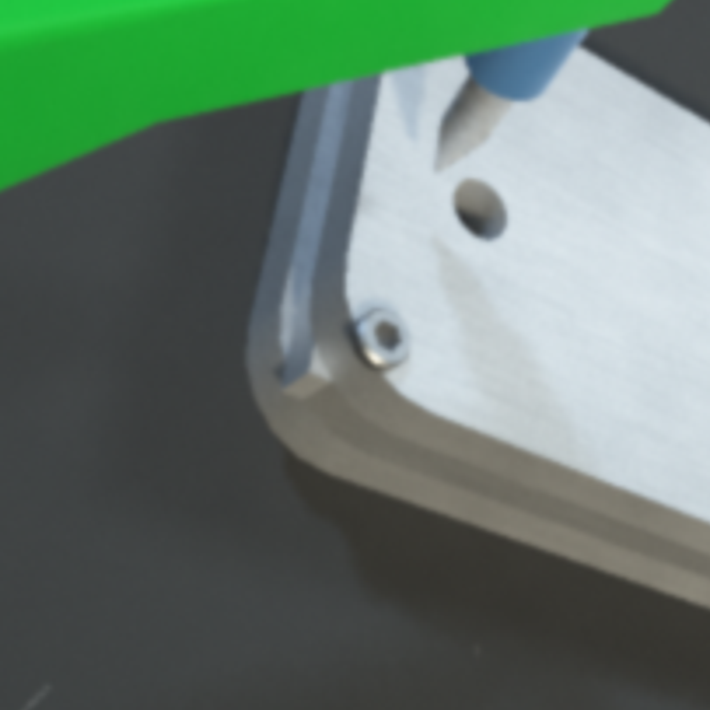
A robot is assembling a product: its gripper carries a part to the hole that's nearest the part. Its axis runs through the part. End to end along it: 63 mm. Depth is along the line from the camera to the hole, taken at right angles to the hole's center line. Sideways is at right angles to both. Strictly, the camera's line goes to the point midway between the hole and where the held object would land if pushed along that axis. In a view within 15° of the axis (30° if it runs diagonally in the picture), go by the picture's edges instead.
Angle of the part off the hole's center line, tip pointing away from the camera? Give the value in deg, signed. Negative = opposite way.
7
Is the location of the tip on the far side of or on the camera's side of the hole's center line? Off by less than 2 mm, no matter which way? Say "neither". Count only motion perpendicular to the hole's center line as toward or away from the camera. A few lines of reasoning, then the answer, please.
Tip at (436, 170), hole at (480, 209)
Gap along the axis ≈ 6.2 mm
Pushed straight in, it lands at (405, 192)
Its miss has a component of 52.0 px towards the camera
Scale that way ≈ 5.83 px/mm
Offset = 52.0 / 5.83 = 8.9 mm
=> camera's side
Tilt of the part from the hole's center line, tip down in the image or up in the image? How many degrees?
14° down
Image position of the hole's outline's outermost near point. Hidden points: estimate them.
(460, 223)
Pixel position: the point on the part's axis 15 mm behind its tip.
(485, 96)
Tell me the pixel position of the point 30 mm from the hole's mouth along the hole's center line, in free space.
(640, 101)
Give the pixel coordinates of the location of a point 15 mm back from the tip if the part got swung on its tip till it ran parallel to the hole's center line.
(516, 113)
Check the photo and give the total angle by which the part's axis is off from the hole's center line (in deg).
16
